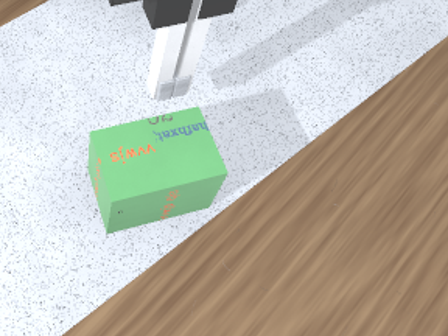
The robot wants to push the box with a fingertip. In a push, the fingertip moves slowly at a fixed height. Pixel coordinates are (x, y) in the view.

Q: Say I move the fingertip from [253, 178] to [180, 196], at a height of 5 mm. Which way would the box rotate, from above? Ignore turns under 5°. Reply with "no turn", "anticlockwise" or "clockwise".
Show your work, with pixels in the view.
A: In the view, it goes mostly left.
The center of mass is at [151, 171]. Projected to the push's height, it's at [148, 185].
The push's line passes below the center of mass.
Pushing left, below the center of mass, turns it clockwise.
Answer: clockwise
